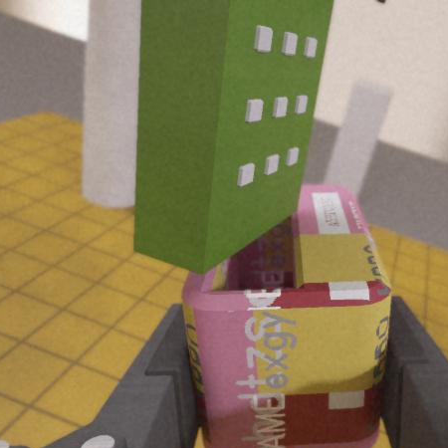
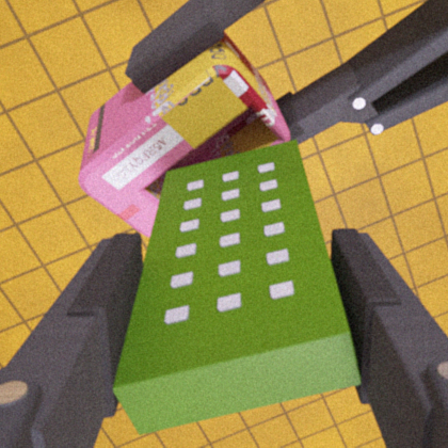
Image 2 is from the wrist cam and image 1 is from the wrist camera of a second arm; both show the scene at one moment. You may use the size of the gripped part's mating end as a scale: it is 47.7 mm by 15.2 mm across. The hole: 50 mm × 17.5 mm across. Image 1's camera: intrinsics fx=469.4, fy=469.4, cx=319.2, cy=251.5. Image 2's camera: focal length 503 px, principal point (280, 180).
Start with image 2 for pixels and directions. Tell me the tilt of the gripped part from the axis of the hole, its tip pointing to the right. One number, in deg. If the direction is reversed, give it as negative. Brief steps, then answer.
Tip at (237, 173)
50 mm back along its center line: (238, 256)
If it were straight, that would be at (262, 271)
The difference has a component of 20.6 px to the left
At about 3.6 px/mm, that's 20.6 / 3.6 = 5.7 mm
Its tail end leans asin(5.7 / 50) = 7° that way, so its tip points to the right
Final answer: 7
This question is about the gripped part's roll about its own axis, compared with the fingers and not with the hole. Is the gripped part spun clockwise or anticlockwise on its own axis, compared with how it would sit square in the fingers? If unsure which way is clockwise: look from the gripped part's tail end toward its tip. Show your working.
Across its tip, its midline runs from (173, 189) to (301, 157)
Square in the fingers, that would run from (170, 174) to (302, 172)
So it's rolled about 15° anticlockwise
Final answer: Anticlockwise
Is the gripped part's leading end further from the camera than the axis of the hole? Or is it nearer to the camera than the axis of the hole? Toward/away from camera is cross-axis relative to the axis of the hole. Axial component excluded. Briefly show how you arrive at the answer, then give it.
Image 2: tip at (237, 173), hole at (211, 165)
Image 1: tip at (229, 227), hole at (258, 235)
Let g be the gap along the axis, d the offset away from image 2's camera, and s the offset to the right in image 2
s ≈ 8.4 mm
In image 2 it looks 4.4 mm out along the axis: 0.56 g + 0.83 d - 0.03 s = 4.4
In image 1 it looks 2.1 mm out along the axis: 0.91 g + 0.22 d - 0.34 s = 2.1
Solving: g = 4.9 mm, d = 2.3 mm
Final answer: Further
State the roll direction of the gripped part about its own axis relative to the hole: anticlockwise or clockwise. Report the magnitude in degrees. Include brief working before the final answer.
Across its tip, its midline runs from (173, 189) to (301, 157)
Matched to the hole, that would run from (187, 209) to (290, 135)
So it's rolled about 23° clockwise
Final answer: Clockwise, 23°
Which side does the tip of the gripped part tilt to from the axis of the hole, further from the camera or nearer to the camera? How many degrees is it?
Further, 8°
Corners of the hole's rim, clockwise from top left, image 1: (232, 201), (291, 200), (296, 285), (209, 287)
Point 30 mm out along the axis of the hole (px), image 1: (251, 111)
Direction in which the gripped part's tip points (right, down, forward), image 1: [-0.19, 0.90, 0.40]
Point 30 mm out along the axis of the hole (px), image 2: (221, 217)
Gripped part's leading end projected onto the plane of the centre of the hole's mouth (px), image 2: (235, 166)
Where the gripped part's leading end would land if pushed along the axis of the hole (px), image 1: (231, 246)
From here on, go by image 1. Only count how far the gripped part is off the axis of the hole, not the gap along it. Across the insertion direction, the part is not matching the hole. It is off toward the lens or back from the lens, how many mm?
Toward the lens, 5.6 mm.
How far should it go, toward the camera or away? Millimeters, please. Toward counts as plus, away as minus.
-5.6 mm
